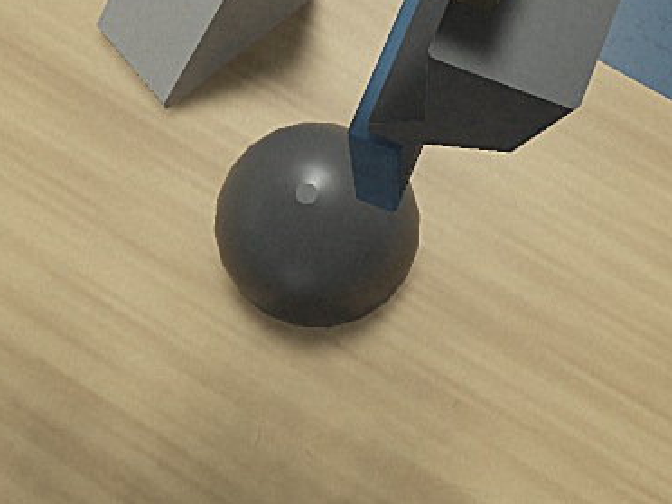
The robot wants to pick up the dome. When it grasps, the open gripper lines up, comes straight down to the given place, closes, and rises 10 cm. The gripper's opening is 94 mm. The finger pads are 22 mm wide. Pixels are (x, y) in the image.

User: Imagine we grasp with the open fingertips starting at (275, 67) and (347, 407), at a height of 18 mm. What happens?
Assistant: It slips out of the fingers as they lift.
